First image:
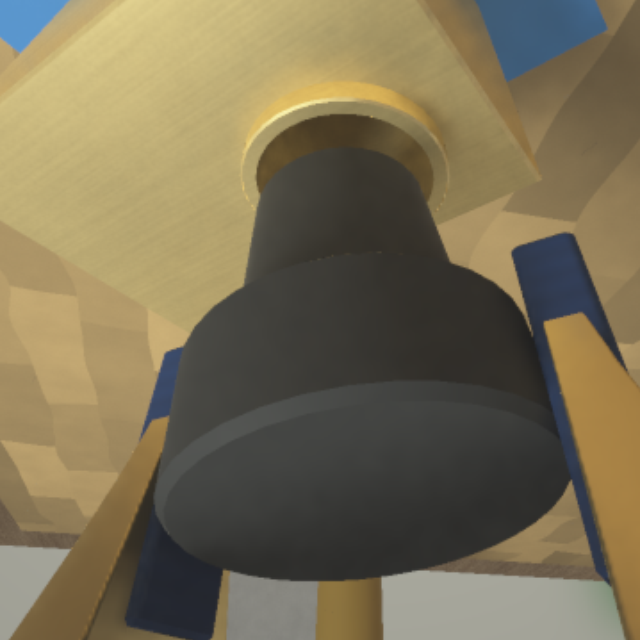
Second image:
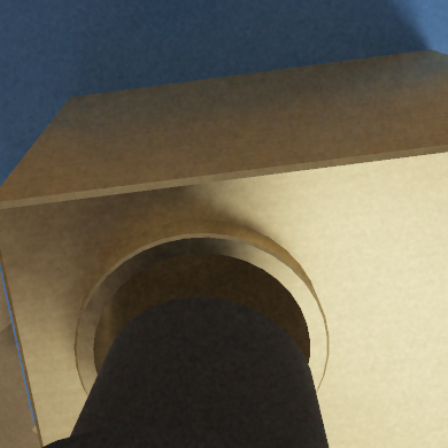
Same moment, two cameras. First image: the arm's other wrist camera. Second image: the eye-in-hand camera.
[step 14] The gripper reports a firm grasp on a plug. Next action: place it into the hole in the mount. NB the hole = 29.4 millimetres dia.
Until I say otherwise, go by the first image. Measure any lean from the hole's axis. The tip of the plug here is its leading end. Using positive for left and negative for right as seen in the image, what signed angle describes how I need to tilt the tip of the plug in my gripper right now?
-5°
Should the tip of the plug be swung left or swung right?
It should be swung right.
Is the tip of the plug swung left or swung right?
It's swung left.
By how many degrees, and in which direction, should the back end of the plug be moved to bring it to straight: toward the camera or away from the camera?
5°, away from the camera
